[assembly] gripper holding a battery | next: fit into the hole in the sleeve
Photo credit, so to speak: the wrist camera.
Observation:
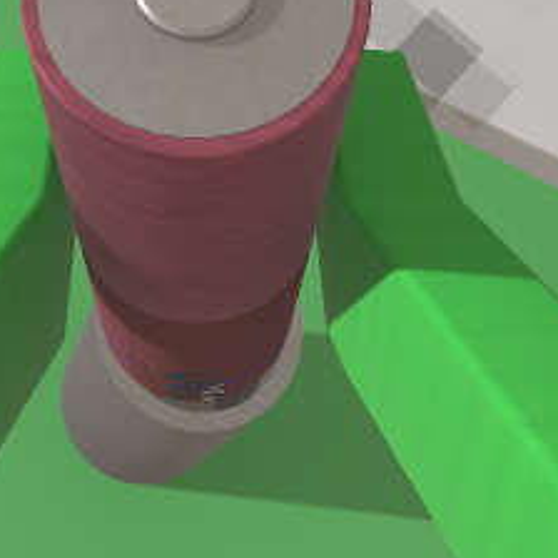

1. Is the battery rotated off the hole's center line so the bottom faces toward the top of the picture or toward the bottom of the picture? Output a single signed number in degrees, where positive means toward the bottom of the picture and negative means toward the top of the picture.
0
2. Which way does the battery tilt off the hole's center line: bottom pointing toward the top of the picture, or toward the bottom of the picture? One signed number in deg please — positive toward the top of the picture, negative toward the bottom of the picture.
0
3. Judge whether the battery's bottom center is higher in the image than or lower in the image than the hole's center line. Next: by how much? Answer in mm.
2.3 mm lower
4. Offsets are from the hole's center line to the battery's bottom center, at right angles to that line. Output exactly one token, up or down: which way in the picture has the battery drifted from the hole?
down
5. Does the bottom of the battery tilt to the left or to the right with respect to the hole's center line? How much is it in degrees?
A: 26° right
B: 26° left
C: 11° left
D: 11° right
D
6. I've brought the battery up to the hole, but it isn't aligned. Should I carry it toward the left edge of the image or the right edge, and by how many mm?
The right edge, 3.7 mm
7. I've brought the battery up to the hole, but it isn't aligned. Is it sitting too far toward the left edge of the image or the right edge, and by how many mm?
The left edge, 3.7 mm
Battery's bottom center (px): (195, 303)
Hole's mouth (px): (200, 320)
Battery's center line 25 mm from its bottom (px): (195, 230)
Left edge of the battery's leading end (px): (100, 304)
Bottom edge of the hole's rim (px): (201, 412)
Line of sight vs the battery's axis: 15°
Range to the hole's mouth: 15.4 cm
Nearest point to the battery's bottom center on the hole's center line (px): (228, 284)
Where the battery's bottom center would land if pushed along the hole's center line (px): (170, 338)
